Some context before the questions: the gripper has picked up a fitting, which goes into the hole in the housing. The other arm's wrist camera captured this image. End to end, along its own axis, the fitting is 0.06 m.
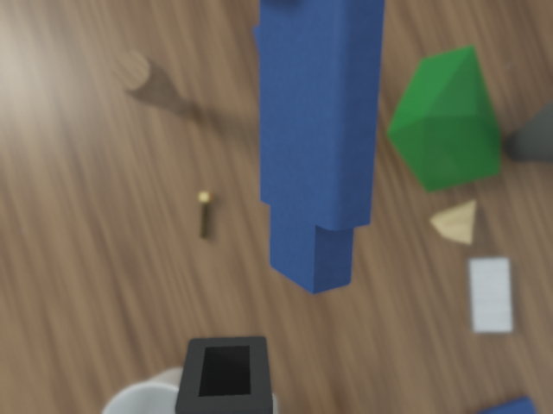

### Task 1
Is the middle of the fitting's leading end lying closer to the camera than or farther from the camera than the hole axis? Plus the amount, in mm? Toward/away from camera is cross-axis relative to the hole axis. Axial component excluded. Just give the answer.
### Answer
0 mm

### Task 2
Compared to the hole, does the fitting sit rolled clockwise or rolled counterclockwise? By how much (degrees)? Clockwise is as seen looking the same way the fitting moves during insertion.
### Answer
27° counterclockwise

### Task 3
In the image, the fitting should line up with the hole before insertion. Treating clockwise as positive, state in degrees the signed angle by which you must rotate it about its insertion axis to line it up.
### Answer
+27°

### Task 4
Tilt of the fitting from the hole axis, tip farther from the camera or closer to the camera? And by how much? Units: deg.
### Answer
0°

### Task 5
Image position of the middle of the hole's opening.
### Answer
(226, 368)

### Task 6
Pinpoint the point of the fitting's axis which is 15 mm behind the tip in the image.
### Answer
(311, 146)

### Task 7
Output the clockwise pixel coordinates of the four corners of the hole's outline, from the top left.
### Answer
(205, 347), (249, 345), (251, 394), (198, 396)

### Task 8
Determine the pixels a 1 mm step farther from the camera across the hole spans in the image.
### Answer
5.0

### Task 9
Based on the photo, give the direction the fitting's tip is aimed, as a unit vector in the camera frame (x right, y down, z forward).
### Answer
[-0.01, 0.97, 0.26]

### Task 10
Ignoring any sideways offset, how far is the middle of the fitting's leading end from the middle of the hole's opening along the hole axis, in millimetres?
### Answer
12 mm

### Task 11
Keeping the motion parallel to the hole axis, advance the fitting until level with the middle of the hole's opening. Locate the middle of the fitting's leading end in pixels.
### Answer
(305, 366)

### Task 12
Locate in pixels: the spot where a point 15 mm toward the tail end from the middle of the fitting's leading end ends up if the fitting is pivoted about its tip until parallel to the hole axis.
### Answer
(311, 146)

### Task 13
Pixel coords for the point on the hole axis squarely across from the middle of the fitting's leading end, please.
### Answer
(223, 276)
